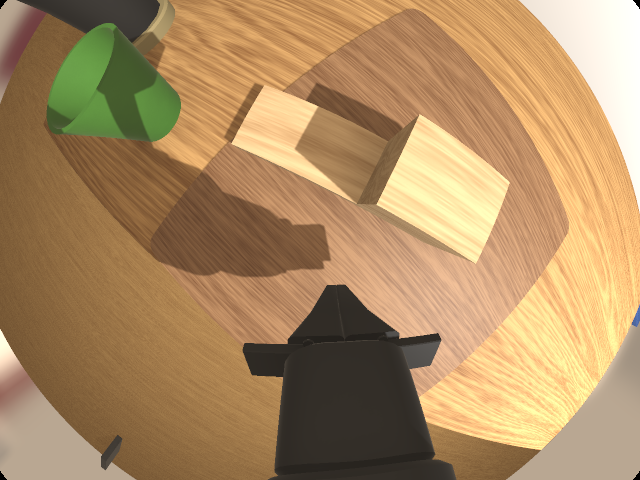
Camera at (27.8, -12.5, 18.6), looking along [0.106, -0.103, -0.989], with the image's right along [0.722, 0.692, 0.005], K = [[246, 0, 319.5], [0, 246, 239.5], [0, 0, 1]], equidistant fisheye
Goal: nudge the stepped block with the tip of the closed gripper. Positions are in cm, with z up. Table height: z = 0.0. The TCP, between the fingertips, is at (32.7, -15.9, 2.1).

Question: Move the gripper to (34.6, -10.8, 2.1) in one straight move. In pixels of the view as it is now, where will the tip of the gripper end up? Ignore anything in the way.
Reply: (405, 254)

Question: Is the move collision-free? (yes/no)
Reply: yes

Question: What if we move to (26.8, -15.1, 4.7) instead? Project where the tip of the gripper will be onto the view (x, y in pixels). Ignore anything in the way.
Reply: (275, 225)

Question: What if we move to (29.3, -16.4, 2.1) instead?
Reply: (296, 260)
